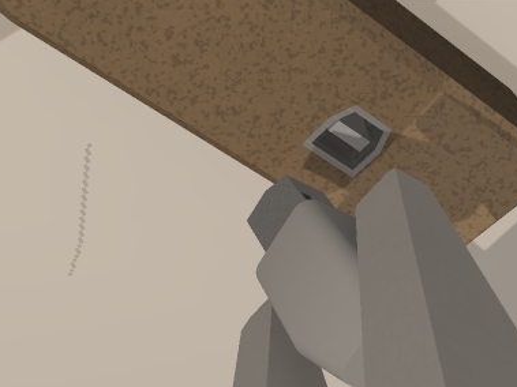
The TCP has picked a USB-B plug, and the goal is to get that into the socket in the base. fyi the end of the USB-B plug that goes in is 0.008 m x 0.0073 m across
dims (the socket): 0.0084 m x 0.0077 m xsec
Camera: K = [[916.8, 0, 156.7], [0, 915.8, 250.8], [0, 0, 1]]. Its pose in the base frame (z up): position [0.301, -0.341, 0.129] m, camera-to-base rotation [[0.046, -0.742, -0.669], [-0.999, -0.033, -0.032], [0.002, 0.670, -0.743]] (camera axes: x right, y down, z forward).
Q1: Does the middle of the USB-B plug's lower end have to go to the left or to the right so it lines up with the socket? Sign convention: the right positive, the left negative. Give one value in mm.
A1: 10.0
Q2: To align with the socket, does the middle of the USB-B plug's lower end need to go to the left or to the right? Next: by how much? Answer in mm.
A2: right, 10.0 mm
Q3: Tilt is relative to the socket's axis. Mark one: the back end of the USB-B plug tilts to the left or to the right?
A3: right
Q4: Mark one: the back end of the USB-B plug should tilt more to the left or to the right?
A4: left
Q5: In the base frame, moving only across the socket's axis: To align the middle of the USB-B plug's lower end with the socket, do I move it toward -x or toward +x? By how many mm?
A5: -x, 5.9 mm
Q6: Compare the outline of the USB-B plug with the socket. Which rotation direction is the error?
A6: Counterclockwise
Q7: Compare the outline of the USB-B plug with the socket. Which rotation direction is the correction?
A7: Clockwise
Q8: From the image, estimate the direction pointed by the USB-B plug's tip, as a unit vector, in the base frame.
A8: [-0.22, 0.18, -0.96]
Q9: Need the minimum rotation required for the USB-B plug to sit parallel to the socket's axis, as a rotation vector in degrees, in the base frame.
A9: [-10, -13, 0]
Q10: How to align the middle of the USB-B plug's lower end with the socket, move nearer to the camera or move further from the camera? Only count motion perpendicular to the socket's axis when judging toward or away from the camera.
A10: further
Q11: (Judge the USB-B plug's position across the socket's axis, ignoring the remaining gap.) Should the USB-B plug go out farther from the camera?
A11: Yes
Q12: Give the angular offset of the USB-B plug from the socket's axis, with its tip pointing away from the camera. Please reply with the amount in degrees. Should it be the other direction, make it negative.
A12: 9
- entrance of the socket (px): (350, 139)
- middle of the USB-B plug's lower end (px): (287, 207)
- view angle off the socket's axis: 37°
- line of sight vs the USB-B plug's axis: 33°
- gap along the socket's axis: 23.6 mm
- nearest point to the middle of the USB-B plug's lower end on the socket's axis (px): (379, 246)
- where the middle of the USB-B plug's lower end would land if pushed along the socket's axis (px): (270, 101)
